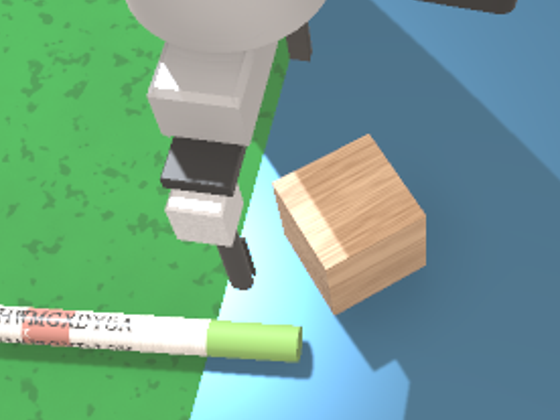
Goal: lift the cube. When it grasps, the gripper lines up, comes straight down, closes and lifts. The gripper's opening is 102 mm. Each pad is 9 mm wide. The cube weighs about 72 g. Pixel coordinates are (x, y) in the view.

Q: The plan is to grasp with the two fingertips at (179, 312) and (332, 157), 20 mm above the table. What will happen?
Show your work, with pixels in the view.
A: Way in: clear.
The fingers overlap it by 29 mm from their tips.
They only catch its edge, so the first finger pushes it aside.
Answer: A finger catches its edge, and pushes it aside.
